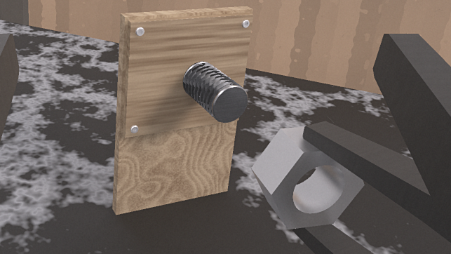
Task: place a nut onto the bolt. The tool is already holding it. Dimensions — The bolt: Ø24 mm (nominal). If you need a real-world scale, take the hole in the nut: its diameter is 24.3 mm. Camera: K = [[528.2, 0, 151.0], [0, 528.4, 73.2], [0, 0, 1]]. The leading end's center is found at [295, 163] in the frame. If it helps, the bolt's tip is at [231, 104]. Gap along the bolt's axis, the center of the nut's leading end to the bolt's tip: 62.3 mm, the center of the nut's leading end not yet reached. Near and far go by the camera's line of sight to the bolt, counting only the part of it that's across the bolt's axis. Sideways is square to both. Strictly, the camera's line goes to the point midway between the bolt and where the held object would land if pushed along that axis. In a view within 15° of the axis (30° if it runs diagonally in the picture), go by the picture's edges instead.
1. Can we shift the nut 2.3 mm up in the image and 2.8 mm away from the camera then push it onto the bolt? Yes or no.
No. Tilt the nut's back end 6° up in the image and 7° away from the camera, pivoting on its leading end. Then make that move, and push it straight on.
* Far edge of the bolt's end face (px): [242, 114]
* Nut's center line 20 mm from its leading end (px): [318, 189]
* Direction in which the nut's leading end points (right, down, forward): [-0.25, -0.39, 0.89]
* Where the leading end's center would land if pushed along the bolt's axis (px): [225, 105]
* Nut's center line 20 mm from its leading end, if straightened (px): [324, 188]
